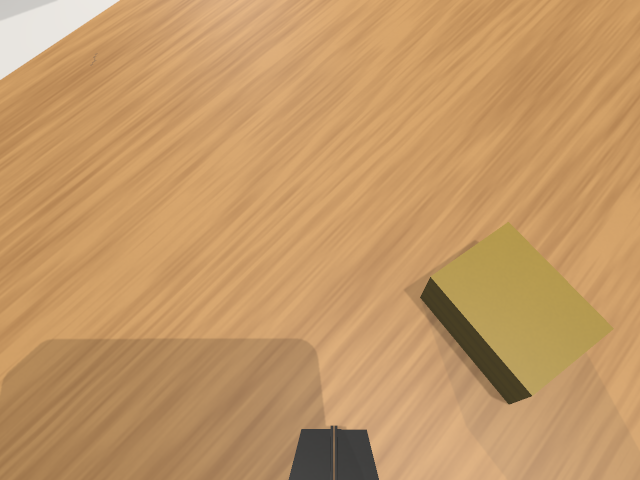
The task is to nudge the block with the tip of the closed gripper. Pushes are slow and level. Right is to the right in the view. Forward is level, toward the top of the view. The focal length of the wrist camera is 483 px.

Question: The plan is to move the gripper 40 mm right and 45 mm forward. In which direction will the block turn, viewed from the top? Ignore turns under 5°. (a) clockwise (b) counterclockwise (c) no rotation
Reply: a

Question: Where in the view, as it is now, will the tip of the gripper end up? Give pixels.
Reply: (483, 264)

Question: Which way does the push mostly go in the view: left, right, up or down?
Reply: up

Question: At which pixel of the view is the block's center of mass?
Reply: (508, 311)
